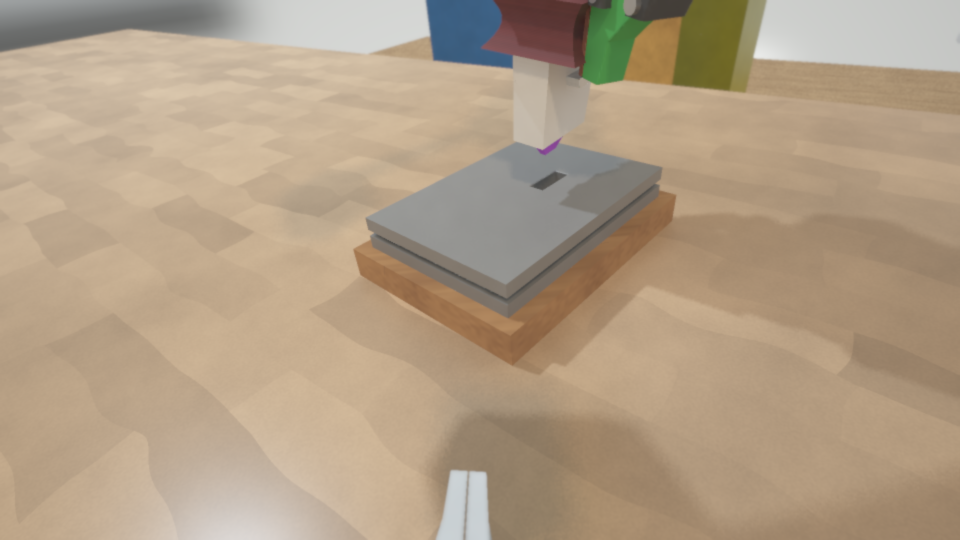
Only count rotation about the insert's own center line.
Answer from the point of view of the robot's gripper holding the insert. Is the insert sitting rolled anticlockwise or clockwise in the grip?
Anticlockwise
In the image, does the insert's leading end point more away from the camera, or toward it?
Away
